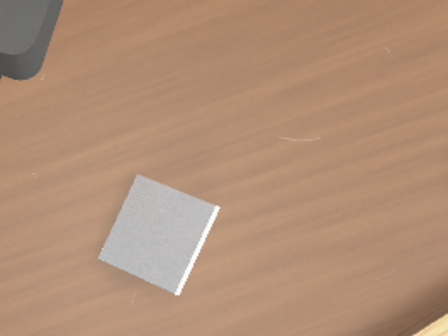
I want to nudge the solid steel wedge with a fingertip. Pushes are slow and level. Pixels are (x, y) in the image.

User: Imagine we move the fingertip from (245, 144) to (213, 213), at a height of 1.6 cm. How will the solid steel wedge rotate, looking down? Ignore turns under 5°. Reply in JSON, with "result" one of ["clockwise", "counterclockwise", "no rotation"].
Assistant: {"result": "clockwise"}
